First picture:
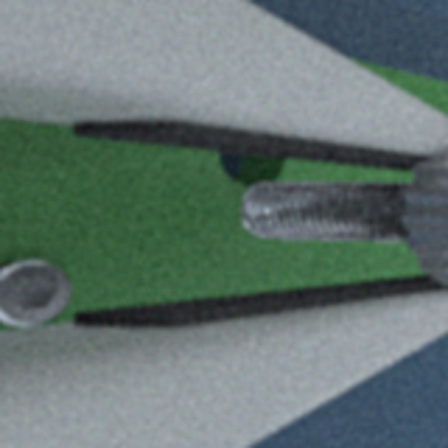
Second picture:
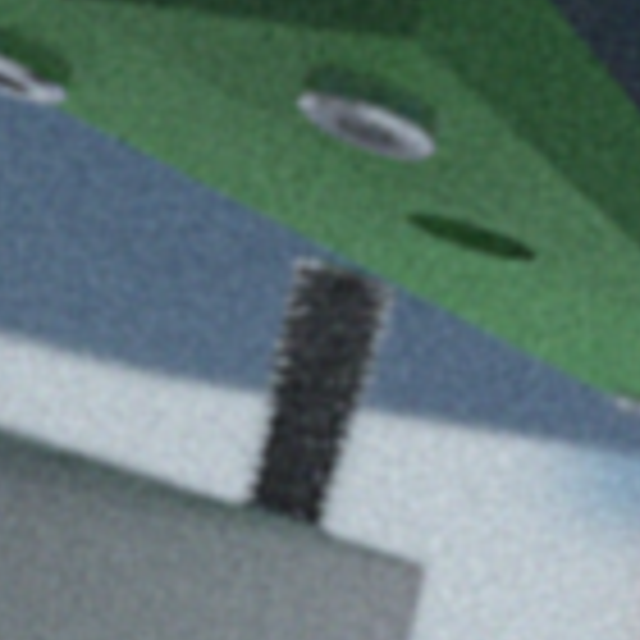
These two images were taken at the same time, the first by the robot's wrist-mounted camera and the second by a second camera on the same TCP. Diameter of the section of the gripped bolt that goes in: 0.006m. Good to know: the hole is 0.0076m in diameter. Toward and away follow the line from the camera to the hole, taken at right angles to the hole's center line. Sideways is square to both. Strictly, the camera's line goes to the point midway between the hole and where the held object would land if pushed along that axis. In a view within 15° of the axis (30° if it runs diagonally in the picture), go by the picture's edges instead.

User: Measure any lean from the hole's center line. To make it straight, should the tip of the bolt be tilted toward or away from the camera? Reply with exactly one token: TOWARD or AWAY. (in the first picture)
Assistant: TOWARD
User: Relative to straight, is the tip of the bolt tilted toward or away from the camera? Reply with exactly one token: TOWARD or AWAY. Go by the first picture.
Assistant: AWAY
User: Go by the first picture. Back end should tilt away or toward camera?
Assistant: away
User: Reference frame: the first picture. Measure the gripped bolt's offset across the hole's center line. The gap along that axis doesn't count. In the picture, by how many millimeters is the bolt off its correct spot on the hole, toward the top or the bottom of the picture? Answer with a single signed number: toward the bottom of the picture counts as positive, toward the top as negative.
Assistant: +6 mm
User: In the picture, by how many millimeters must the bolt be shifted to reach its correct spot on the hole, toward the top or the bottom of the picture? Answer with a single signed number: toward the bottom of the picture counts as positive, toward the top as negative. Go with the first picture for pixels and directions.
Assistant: -6 mm
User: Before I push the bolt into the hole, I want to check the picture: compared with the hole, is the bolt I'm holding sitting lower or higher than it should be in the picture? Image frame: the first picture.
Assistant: lower
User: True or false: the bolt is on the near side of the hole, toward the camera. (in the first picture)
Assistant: True
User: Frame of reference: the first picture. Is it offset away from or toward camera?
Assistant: Toward
